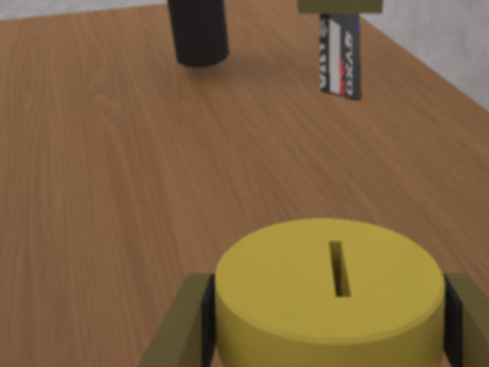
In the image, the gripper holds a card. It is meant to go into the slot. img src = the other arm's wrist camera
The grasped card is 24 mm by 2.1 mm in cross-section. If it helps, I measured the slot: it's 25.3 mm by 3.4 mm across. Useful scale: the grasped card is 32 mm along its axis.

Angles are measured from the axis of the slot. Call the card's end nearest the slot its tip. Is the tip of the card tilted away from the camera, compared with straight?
No

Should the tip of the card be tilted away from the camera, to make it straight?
Yes

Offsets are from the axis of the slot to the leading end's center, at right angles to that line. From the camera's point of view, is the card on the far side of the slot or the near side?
The near side
